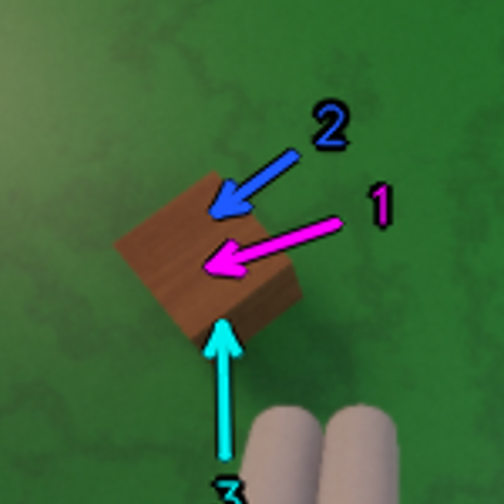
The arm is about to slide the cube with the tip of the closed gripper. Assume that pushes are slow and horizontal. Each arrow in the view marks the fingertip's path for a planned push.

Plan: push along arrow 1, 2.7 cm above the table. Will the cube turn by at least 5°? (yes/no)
yes
